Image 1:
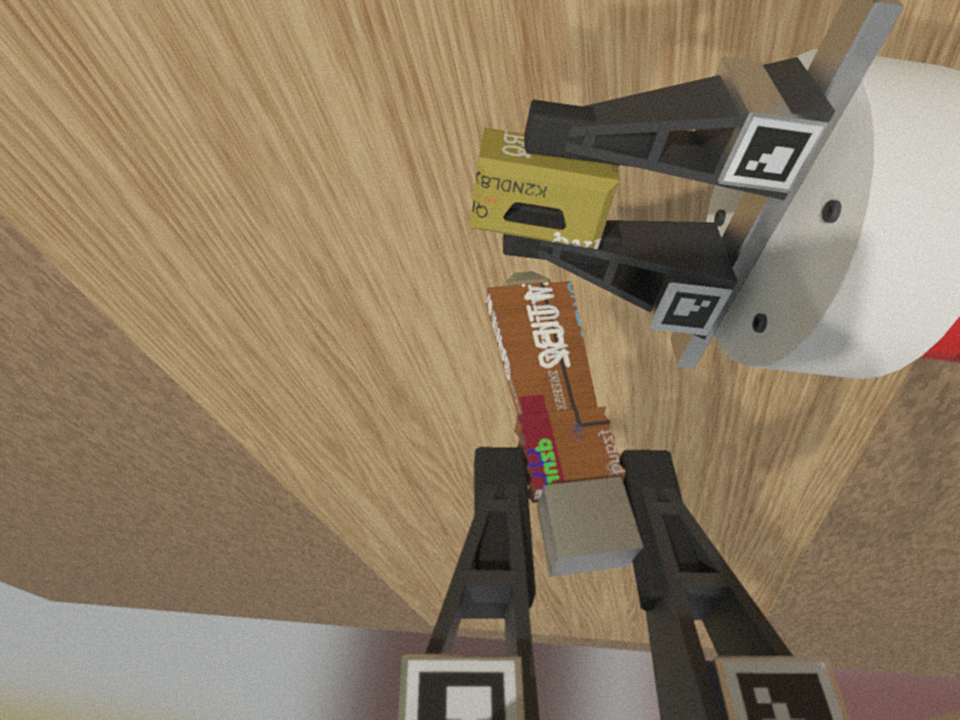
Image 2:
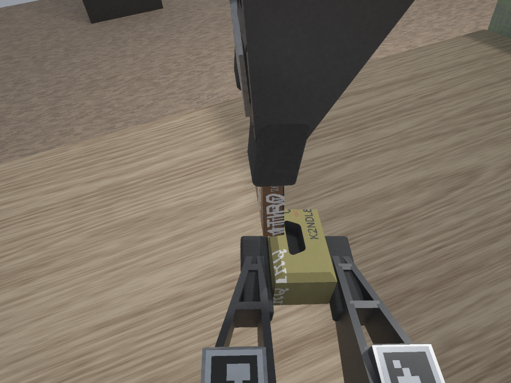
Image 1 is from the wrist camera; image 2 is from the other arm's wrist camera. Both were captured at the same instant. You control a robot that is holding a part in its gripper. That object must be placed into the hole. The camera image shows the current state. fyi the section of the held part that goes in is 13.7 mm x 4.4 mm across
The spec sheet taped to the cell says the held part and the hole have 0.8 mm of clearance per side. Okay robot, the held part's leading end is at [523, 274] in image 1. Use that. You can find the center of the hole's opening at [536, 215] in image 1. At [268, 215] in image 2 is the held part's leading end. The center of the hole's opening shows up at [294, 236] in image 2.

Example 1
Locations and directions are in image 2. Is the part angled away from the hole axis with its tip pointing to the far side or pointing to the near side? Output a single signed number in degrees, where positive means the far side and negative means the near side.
17
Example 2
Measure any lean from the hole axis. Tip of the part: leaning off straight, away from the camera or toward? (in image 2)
Away
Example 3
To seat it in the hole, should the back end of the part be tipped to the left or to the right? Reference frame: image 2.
right
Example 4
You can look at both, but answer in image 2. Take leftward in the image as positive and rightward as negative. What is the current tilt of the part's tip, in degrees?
-3°
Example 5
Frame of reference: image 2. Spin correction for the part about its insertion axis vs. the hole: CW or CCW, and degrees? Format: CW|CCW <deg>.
CW 4
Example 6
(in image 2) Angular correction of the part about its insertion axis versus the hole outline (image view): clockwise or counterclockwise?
clockwise
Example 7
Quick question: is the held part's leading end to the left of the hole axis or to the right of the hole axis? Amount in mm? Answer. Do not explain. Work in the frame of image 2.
9.9 mm left
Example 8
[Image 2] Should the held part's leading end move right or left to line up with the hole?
Right
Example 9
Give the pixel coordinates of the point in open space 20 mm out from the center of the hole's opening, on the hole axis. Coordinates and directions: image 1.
[531, 269]
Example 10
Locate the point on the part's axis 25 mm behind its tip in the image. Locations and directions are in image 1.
[544, 360]
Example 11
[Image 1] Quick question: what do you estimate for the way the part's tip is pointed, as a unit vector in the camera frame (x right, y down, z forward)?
[-0.14, -0.82, 0.55]
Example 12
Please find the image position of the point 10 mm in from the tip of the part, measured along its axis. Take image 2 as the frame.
[268, 201]
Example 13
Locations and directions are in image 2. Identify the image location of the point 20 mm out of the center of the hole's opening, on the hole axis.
[303, 195]
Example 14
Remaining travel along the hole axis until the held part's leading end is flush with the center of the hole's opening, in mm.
10.1 mm
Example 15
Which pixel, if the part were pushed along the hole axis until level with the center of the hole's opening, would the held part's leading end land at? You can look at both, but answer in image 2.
[266, 235]
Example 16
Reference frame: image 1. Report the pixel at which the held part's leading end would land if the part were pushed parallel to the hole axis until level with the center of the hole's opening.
[526, 248]
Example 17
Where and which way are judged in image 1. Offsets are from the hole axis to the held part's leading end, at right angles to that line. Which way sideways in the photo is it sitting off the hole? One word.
left
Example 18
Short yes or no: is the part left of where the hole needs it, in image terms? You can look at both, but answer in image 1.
Yes
